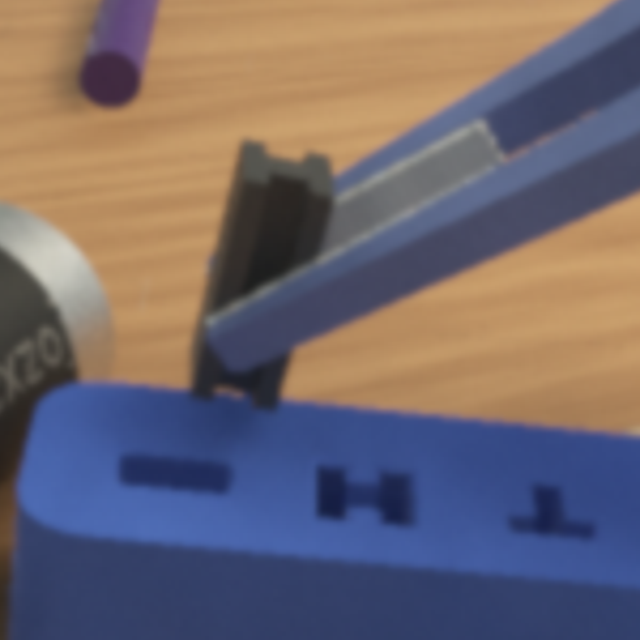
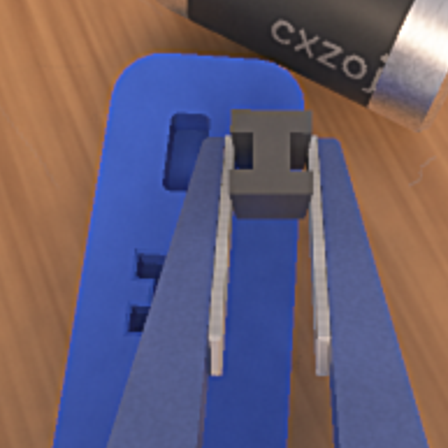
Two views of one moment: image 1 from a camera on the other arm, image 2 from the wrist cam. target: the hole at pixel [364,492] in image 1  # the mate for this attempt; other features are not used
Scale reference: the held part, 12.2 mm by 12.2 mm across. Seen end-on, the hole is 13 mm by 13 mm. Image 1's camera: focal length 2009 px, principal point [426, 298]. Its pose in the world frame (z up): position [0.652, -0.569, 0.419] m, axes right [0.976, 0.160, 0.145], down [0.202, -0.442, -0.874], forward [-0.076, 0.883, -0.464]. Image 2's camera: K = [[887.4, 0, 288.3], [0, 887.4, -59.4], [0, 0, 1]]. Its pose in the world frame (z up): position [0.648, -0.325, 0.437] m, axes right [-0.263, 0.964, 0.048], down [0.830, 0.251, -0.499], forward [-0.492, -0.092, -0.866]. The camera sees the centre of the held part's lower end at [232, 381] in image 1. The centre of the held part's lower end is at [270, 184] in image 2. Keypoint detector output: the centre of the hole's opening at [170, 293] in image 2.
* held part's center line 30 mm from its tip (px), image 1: [281, 193]
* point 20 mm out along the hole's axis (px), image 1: [384, 364]
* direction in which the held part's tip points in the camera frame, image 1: [-0.26, 0.85, 0.47]
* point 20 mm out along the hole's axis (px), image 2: [161, 273]
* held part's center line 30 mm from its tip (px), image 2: [271, 155]
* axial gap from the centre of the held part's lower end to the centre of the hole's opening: 5 mm
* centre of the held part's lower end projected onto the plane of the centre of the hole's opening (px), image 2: [270, 191]
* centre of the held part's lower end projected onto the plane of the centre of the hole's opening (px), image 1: [228, 414]

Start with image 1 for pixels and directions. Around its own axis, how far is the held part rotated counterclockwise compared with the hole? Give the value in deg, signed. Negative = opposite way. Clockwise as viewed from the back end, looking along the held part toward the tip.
3

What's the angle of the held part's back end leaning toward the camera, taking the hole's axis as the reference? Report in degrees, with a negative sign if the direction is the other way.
1

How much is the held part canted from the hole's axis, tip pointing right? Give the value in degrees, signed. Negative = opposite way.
-7

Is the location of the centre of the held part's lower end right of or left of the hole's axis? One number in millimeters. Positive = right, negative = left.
-20

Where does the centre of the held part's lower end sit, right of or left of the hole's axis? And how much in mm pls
left, 20 mm

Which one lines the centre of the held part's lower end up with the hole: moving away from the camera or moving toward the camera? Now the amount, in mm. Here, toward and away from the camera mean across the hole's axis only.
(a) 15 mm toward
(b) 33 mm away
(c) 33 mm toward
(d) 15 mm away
a

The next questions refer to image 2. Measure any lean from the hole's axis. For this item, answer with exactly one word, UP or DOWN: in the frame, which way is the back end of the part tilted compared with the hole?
DOWN
